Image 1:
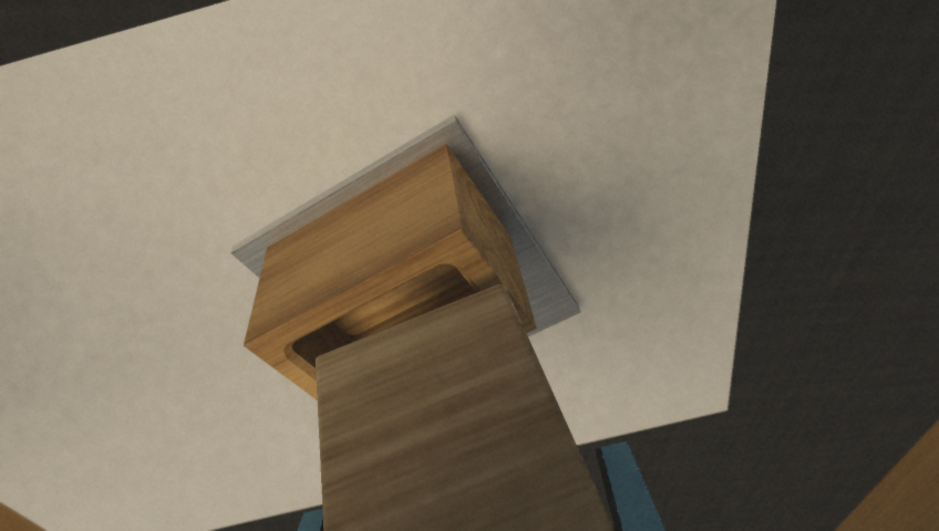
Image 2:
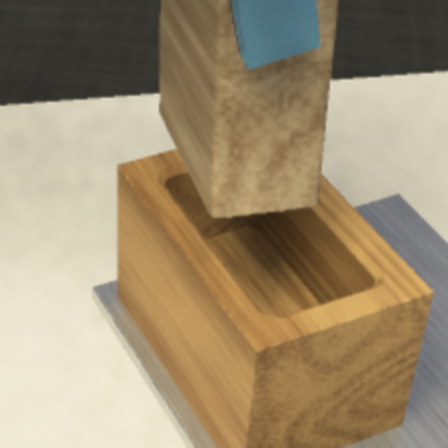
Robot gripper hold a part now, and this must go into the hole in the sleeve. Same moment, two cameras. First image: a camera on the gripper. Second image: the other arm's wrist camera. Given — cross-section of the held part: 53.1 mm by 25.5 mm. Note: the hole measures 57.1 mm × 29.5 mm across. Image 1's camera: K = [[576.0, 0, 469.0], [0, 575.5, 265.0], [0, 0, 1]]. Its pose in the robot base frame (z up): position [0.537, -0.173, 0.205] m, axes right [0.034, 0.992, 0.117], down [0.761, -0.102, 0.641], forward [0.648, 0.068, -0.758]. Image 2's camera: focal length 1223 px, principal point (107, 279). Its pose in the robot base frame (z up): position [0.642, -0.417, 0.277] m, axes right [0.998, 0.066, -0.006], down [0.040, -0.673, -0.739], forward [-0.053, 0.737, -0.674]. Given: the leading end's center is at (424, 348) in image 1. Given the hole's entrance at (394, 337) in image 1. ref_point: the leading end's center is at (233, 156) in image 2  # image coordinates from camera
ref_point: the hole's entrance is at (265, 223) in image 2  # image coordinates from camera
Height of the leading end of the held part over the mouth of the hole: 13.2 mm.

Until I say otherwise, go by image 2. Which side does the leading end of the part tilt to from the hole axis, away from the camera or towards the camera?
Towards
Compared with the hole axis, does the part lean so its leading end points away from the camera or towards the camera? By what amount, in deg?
7 degrees towards
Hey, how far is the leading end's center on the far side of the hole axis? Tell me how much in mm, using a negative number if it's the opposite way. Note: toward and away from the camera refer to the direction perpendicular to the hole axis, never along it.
8.3
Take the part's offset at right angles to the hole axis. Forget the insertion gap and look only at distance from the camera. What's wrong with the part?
Too far from the camera.
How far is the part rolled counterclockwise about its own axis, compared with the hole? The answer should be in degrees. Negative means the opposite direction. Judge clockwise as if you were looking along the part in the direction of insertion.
-13
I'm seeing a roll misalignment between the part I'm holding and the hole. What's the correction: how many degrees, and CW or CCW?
13° CCW
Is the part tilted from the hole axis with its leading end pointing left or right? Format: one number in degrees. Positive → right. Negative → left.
1
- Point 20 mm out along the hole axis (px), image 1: (395, 391)
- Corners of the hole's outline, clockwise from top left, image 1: (285, 350), (450, 264), (500, 325), (347, 398)
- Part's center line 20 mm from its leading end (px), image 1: (439, 406)
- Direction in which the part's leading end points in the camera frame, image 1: [-0.24, -0.61, 0.75]
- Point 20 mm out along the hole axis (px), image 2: (272, 157)
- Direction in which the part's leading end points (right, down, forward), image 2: [0.01, 0.82, 0.58]
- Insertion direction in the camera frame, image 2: [0.01, 0.74, 0.67]
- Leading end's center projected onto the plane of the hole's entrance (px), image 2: (230, 199)
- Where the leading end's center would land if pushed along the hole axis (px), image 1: (421, 314)
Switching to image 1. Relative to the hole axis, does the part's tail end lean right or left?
Right
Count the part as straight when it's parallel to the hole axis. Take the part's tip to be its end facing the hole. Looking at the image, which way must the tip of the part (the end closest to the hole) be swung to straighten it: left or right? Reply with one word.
right
